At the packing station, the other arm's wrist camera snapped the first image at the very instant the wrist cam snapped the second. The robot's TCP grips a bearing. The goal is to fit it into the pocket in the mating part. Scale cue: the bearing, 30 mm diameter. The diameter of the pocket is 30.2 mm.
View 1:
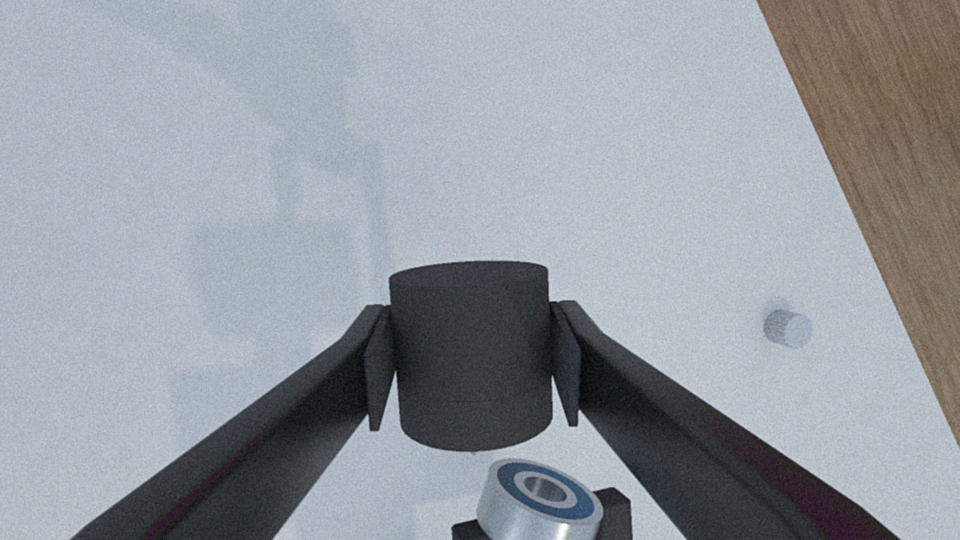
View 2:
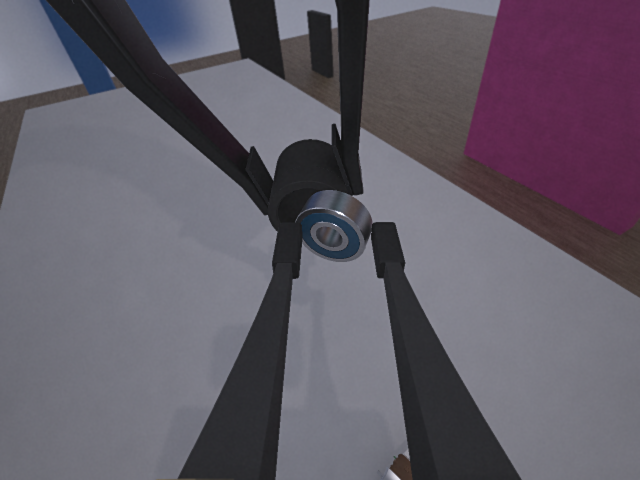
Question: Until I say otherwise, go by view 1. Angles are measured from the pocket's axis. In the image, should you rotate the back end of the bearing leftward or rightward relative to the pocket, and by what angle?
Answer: Rightward, 20°

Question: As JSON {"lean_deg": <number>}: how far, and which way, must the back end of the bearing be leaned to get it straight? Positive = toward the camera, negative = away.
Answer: {"lean_deg": -4}

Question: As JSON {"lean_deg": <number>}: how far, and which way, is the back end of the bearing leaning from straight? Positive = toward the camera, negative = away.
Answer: {"lean_deg": 4}

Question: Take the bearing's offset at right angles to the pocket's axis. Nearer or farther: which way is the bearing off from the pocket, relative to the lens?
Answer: Nearer

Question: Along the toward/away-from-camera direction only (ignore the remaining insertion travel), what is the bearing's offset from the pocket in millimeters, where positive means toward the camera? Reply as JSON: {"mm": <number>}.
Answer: {"mm": 7}

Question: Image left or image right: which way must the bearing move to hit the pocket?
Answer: Image left

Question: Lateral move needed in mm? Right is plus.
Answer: -17 mm
